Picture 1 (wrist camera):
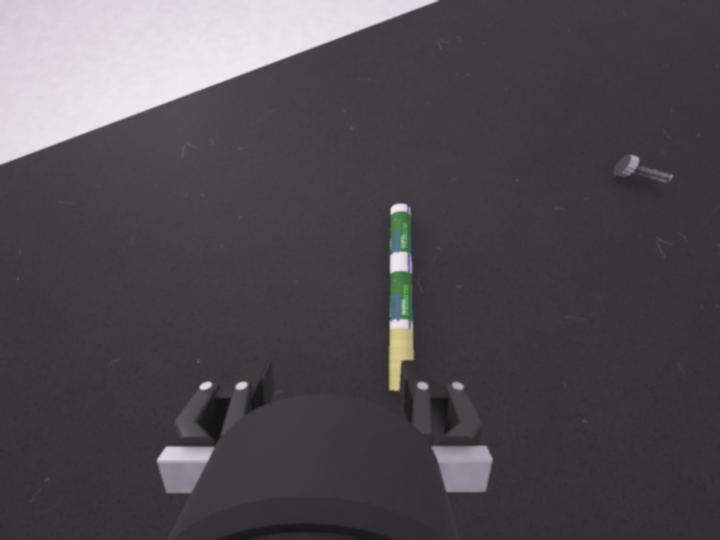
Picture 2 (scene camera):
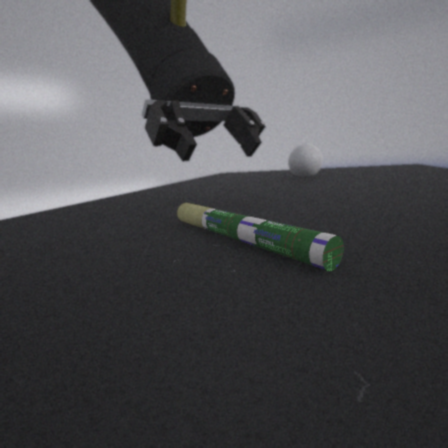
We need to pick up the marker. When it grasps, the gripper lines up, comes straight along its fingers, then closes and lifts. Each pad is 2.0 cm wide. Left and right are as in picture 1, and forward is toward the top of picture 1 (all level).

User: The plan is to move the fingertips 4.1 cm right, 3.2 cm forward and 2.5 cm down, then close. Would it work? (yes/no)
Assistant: no

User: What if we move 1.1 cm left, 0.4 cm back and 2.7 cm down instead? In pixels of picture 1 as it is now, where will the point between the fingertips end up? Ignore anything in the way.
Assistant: (321, 383)

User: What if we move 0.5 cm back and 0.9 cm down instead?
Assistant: (337, 385)

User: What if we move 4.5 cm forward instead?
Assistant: (338, 292)
